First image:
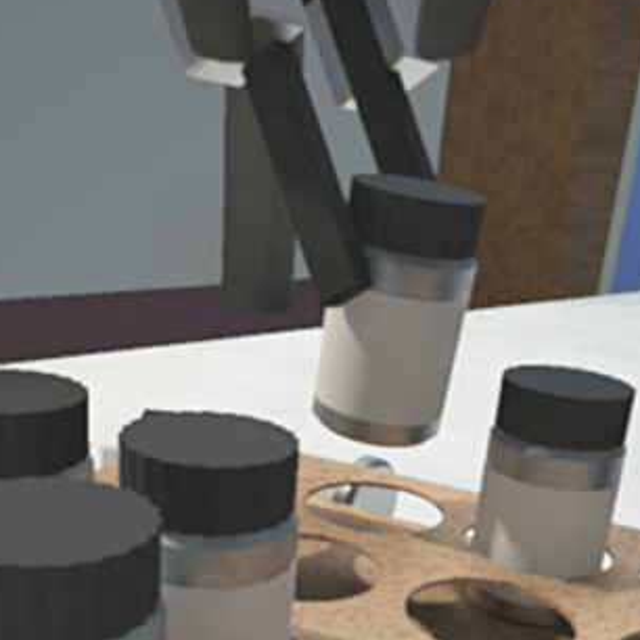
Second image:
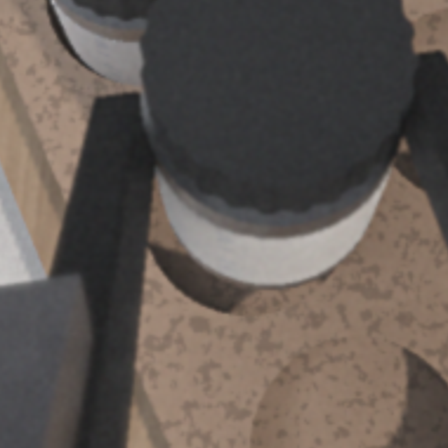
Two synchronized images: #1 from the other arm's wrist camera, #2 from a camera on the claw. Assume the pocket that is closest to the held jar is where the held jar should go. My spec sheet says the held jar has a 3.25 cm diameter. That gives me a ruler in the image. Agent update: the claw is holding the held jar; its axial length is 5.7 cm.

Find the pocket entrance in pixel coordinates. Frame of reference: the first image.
(373, 505)
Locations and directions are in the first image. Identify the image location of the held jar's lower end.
(374, 425)
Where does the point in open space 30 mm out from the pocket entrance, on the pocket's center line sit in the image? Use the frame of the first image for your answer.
(386, 394)
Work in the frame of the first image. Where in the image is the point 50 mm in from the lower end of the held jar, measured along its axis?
(413, 220)
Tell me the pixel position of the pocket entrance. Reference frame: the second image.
(247, 207)
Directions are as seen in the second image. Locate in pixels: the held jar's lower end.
(268, 186)
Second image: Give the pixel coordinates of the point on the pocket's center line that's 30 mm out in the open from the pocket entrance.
(250, 177)
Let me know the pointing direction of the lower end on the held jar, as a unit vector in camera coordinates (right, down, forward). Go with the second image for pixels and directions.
[-0.02, 0.39, 0.92]
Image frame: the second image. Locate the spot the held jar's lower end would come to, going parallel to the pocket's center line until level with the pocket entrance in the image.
(264, 208)
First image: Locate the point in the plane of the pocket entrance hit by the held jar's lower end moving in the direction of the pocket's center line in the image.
(365, 507)
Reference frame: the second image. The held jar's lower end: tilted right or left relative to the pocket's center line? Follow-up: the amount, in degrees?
Right, 1°
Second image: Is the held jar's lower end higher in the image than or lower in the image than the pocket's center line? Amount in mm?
0 mm
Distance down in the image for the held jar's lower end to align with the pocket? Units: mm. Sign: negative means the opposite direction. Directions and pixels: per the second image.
0
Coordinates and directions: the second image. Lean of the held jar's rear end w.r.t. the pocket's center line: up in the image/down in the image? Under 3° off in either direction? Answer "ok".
Up
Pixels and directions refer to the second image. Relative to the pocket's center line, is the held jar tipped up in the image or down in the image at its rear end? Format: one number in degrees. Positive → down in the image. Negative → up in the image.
-6
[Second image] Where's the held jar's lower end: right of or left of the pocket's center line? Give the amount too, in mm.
Right, 3 mm
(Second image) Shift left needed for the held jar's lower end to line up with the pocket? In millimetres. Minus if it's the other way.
3
